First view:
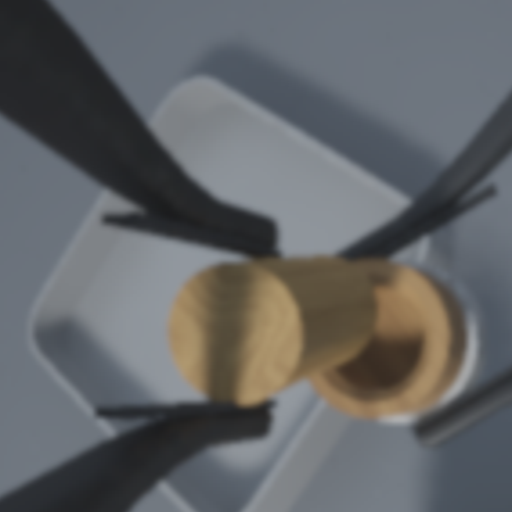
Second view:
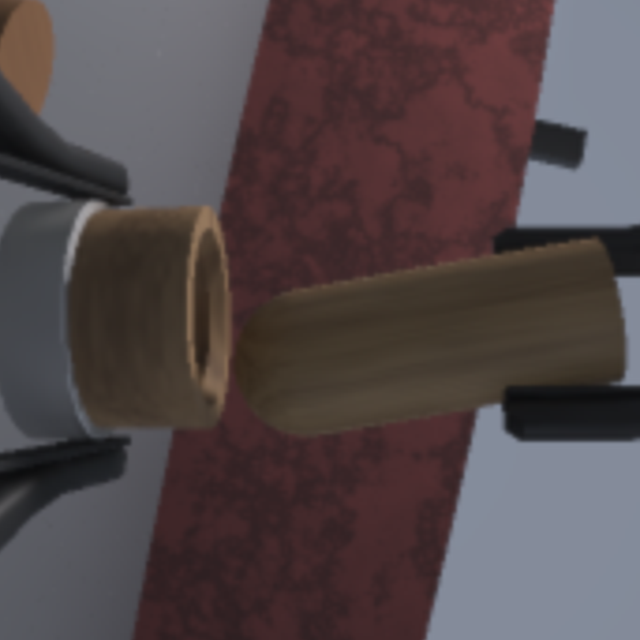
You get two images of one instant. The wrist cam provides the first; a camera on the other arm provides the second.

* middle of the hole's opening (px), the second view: (211, 317)
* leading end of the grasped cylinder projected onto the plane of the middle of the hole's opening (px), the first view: (344, 307)
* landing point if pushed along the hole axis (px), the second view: (213, 375)
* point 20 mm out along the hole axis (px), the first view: (327, 334)
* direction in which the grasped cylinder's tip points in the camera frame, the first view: [0.19, -0.17, 0.97]
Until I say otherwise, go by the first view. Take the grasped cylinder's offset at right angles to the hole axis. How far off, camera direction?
6 mm too far from the camera.
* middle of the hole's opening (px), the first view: (370, 338)
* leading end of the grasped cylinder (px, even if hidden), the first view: (338, 306)
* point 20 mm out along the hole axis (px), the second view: (367, 315)
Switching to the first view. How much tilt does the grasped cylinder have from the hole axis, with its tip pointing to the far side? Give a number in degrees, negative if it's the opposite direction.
6
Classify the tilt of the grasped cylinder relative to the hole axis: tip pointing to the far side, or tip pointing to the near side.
far side
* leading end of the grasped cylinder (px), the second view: (237, 374)
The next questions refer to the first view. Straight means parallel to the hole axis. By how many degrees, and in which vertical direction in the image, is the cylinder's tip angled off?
7° up
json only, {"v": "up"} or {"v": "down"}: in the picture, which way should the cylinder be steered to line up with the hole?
{"v": "down"}
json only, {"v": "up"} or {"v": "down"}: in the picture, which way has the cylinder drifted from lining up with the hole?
{"v": "up"}
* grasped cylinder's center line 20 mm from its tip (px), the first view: (301, 315)
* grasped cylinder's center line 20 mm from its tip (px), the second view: (391, 348)
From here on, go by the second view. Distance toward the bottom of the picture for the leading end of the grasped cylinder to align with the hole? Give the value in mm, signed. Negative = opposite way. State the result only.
-7
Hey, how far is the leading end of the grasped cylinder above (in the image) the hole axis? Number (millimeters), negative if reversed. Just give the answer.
-7
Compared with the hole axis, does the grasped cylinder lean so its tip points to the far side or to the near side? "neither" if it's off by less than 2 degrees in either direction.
neither
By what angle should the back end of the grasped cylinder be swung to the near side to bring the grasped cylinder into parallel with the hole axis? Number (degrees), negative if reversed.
0
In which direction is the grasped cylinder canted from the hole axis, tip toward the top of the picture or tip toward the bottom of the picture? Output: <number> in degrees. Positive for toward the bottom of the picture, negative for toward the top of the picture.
9
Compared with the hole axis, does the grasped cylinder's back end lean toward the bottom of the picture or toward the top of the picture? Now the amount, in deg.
9 degrees up
